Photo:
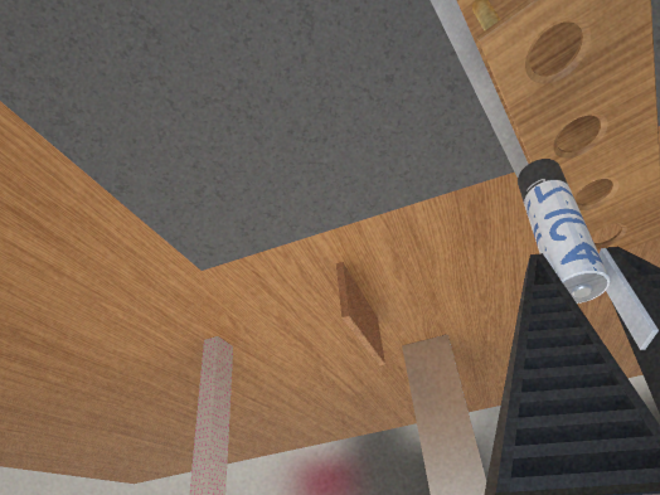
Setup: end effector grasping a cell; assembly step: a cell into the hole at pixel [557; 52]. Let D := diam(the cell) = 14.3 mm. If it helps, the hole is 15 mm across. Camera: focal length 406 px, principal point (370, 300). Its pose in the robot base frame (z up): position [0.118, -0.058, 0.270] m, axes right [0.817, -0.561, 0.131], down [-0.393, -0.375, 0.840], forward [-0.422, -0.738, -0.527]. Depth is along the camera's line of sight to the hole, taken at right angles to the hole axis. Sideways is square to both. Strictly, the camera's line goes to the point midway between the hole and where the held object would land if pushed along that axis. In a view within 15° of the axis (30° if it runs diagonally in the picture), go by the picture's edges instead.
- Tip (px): (538, 176)
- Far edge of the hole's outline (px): (566, 70)
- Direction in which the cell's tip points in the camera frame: [0.02, -0.80, 0.60]
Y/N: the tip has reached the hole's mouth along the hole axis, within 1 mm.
No
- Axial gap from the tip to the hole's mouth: 13.1 mm
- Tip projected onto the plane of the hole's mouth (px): (526, 151)
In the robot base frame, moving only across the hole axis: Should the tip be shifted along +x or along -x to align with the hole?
+x
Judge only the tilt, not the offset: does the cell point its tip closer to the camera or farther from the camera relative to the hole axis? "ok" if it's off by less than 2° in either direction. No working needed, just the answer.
Farther
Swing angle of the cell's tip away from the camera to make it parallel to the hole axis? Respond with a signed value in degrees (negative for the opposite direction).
-9
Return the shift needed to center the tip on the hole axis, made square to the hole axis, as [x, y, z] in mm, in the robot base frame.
[17.7, 29.5, 0.0]
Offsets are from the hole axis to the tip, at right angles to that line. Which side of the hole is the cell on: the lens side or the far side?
the far side
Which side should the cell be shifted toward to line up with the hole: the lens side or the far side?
the lens side
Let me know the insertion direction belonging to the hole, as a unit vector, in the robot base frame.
[0.00, 0.00, -1.00]
